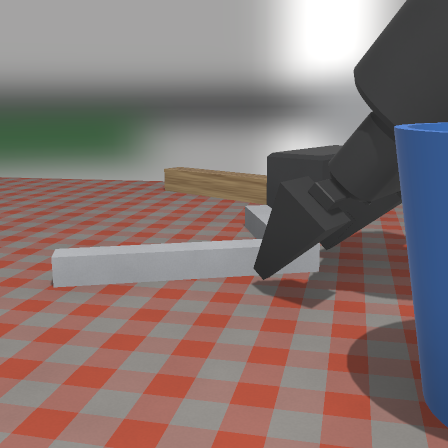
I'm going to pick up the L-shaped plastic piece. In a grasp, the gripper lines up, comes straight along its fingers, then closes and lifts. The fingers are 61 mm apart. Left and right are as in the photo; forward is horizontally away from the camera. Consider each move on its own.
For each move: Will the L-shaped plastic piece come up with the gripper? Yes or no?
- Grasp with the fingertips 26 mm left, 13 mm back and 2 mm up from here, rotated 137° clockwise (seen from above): Yes
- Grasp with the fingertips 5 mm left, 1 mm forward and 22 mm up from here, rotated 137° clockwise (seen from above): No
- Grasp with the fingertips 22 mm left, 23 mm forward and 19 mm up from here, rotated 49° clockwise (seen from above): No
